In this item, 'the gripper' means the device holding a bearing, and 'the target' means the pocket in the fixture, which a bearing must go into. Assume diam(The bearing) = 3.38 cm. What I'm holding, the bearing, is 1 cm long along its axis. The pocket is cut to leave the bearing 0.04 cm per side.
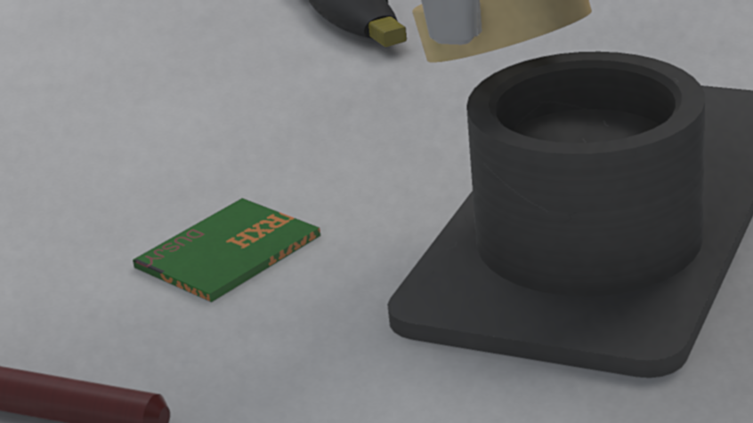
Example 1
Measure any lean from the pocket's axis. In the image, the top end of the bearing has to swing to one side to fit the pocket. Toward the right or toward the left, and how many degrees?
Toward the right, 13.5°
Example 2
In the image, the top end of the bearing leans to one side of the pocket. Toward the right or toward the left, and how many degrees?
Toward the left, 13.5°
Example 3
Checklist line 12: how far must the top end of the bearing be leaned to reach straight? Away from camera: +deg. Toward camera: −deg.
-16.0°
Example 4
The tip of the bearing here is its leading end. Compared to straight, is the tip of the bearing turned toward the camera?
Yes
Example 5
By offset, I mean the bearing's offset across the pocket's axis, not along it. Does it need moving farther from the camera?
No.
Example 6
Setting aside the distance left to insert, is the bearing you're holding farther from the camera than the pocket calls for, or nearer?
Farther
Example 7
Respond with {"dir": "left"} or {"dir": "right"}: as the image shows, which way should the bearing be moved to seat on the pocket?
{"dir": "right"}
